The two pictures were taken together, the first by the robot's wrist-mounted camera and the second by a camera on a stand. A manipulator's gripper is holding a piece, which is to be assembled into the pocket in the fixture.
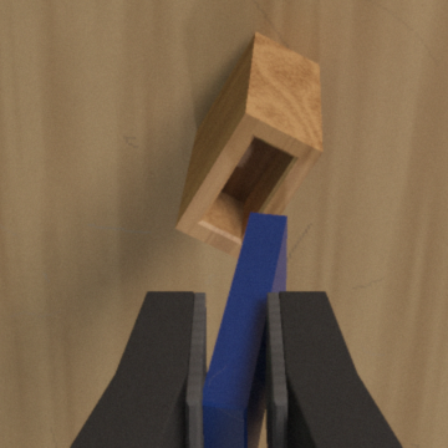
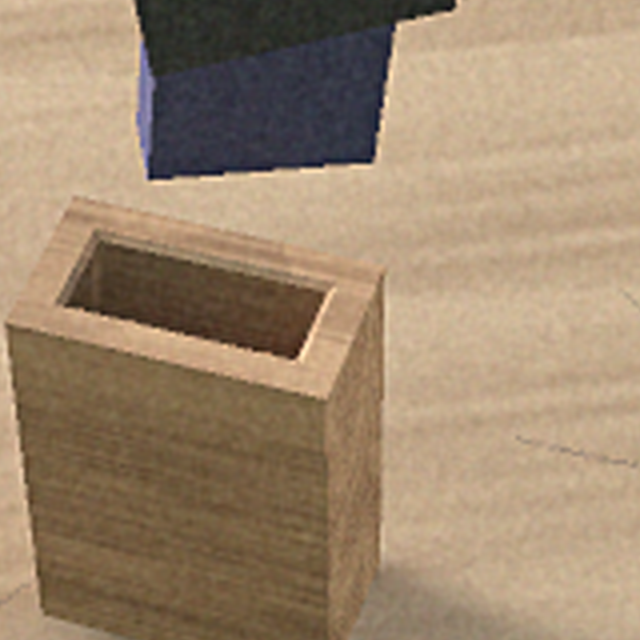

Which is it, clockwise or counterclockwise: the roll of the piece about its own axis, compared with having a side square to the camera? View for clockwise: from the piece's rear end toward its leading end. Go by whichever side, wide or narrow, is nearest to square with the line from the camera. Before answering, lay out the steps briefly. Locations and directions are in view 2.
Across its leading end, its midline runs from [141, 154] to [366, 137]
Square to the camera, that would run from [141, 133] to [368, 157]
So it's rolled about 14° counterclockwise
So: Counterclockwise
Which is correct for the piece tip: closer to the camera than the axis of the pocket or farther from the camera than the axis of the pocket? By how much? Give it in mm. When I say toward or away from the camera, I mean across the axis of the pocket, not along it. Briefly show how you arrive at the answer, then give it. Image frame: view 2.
View 2: leading end at [254, 145], pocket at [195, 294]
View 1: leading end at [269, 255], pocket at [247, 191]
Let g be the gap along the axis, d the offset away from view 2's camera, and s the offset to the right in view 2
s ≈ 4.7 mm
In view 2 it looks 10.3 mm out along the axis: 0.7 g + 0.72 d - 0.01 s = 10.3
In view 1 it looks 4.4 mm across the axis (right is positive): 1.0 d - 0.04 s = 4.4
Solving: g = 10.1 mm, d = 4.6 mm
So: Farther, 4.6 mm
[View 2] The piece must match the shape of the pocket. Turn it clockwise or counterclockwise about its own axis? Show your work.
Across its leading end, its midline runs from [141, 154] to [366, 137]
Matched to the pocket, that would run from [147, 113] to [362, 179]
So it's rolled about 28° counterclockwise
So: Clockwise
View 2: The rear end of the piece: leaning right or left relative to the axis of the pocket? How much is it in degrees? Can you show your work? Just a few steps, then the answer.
Leading end at [254, 145]
10 mm back along its center line: [264, 49]
If it were straight, that would be at [251, 39]
The difference has a component of 13.2 px right
At about 14.56 px/mm, that's 13.2 / 14.56 = 0.9 mm
Its rear end leans asin(0.9 / 10) = 5° that way, so its leading end points left
So: Right, 5 degrees
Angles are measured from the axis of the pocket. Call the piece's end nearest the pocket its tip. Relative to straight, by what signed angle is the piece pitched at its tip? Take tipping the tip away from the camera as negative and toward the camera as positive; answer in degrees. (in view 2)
-6°
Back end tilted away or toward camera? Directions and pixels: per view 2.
toward
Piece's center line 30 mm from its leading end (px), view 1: [235, 405]
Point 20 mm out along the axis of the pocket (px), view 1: [239, 263]
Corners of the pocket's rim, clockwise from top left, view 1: [254, 138], [294, 158], [240, 241], [201, 222]
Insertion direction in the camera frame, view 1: [0.06, -0.41, 0.91]
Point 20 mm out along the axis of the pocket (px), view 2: [184, 88]
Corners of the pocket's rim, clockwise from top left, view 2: [99, 234], [328, 286], [296, 356], [63, 301]
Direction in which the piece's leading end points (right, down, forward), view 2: [-0.04, 0.59, 0.80]
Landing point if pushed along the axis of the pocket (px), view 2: [257, 247]
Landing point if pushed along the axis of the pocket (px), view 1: [271, 219]
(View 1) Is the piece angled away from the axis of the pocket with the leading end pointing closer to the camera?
Yes
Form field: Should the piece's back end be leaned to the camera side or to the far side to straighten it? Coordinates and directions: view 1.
The back end should be leaned 5° to the camera side.
